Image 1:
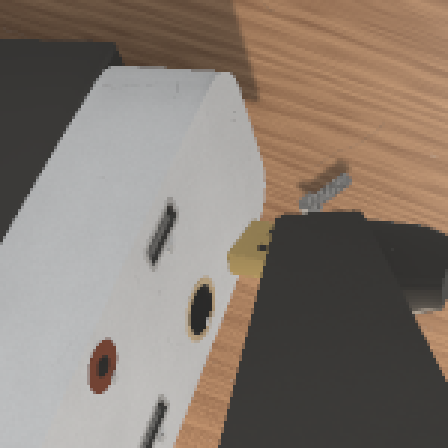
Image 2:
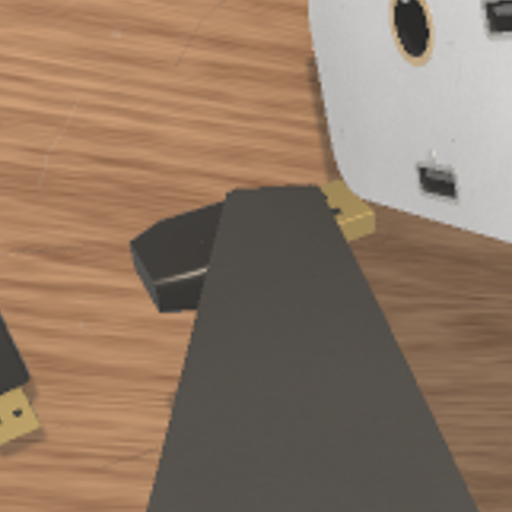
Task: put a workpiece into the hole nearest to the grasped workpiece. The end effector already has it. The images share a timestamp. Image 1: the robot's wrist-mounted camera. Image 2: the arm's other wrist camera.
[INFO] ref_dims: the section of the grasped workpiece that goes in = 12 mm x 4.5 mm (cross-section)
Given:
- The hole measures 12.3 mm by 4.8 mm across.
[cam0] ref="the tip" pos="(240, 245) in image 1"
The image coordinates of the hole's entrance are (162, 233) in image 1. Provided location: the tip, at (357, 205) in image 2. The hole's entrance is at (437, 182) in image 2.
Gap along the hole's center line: 16.5 mm
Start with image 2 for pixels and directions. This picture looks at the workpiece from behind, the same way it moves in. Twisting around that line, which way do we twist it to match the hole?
Counterclockwise.
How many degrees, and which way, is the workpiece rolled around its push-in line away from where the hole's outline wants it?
22° clockwise.
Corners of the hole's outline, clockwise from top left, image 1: (170, 201), (177, 216), (154, 266), (146, 252)
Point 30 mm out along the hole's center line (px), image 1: (310, 256)
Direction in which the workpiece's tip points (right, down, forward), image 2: [0.92, -0.27, 0.28]
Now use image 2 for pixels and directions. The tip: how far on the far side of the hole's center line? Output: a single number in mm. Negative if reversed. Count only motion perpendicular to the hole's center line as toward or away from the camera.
0.0
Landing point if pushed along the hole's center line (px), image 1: (162, 233)
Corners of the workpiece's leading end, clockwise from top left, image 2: (340, 178), (375, 210), (375, 232), (341, 199)
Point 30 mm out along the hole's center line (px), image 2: (286, 225)
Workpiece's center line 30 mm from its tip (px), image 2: (197, 258)
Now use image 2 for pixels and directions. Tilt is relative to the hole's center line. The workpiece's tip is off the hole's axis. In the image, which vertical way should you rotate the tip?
Down
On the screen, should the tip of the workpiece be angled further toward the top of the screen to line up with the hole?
No
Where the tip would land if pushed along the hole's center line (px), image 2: (437, 182)
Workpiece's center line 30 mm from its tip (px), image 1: (398, 267)
